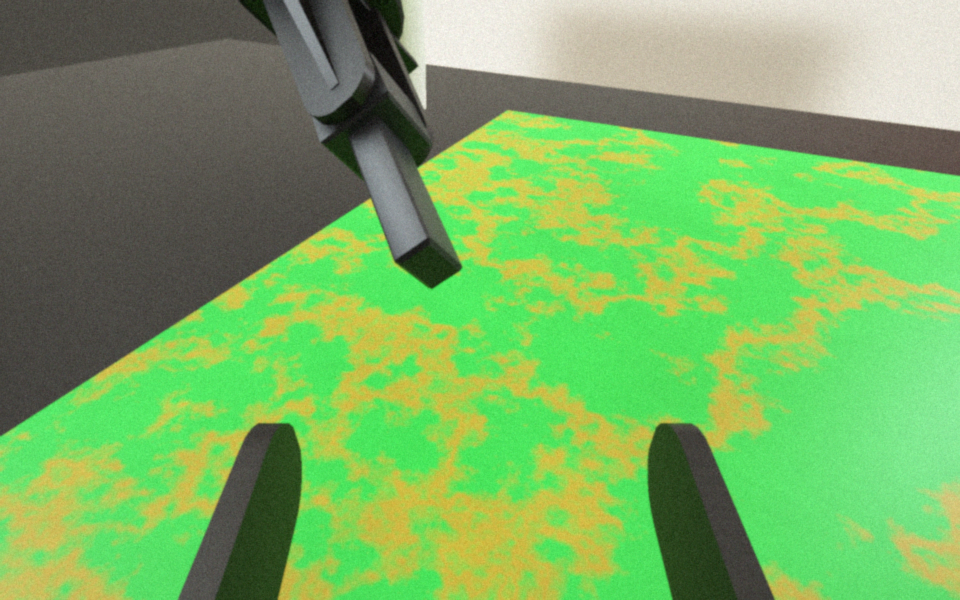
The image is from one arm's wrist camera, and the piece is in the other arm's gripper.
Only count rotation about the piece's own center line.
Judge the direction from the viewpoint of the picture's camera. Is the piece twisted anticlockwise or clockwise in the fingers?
clockwise
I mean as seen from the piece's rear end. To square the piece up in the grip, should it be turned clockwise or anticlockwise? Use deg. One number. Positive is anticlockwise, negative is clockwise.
-3.5
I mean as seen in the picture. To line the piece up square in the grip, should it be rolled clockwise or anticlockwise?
anticlockwise
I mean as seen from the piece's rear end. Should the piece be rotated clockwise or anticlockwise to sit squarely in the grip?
clockwise
